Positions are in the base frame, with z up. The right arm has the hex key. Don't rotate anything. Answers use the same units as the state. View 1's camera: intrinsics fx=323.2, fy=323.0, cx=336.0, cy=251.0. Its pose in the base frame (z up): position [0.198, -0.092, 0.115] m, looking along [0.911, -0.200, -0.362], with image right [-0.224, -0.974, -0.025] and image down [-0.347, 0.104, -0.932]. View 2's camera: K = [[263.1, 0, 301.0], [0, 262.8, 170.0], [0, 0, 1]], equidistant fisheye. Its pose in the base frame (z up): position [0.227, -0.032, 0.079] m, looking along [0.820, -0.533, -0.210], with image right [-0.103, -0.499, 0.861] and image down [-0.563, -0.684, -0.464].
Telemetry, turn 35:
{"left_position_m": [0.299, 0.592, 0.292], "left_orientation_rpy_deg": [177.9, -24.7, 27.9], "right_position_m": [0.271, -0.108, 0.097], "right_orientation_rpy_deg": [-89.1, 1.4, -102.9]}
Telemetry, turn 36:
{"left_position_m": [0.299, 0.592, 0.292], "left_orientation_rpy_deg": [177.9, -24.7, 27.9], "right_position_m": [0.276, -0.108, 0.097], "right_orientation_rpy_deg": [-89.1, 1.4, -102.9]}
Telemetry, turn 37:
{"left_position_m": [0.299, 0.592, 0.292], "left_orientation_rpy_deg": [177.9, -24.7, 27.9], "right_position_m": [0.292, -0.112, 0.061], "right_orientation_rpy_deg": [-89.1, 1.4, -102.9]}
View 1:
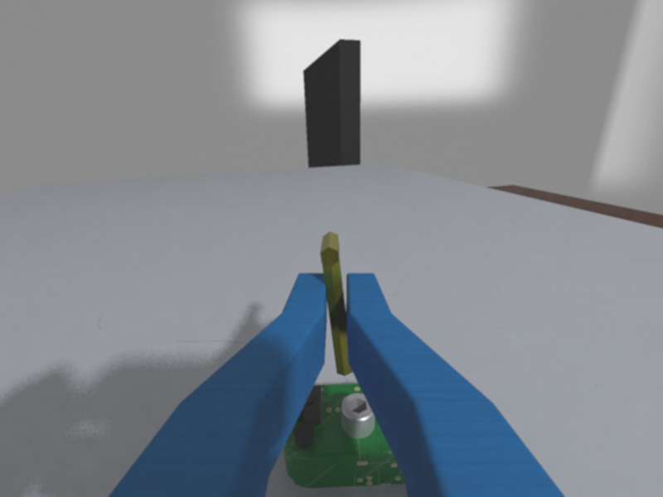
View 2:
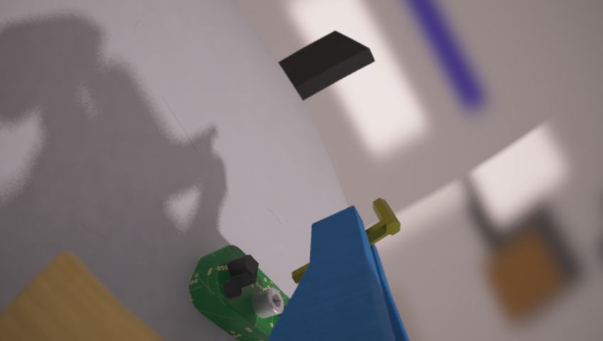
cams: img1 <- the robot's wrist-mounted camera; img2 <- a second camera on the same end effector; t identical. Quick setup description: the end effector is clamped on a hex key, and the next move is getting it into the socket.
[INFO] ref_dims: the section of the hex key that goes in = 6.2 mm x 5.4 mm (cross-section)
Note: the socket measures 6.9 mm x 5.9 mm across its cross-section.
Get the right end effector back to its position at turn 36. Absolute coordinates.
[0.276, -0.108, 0.097]
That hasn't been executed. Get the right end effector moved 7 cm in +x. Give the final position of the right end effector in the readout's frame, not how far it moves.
[0.362, -0.112, 0.061]
